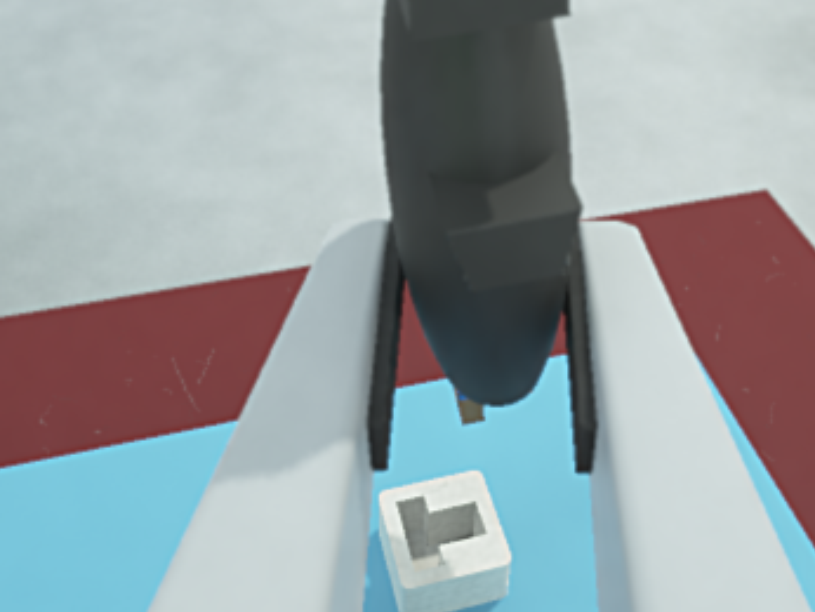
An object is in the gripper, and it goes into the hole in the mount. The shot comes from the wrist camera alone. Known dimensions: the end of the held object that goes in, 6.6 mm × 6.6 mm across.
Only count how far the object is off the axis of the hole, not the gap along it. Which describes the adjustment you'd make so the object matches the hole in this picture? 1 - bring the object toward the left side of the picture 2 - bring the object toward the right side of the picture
1
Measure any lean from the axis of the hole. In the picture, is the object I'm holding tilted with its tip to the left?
No
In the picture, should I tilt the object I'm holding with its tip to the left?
Yes
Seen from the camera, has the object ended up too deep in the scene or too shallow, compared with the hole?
Too deep
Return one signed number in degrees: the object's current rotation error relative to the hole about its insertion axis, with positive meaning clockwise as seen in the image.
5
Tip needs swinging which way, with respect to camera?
Toward the camera.
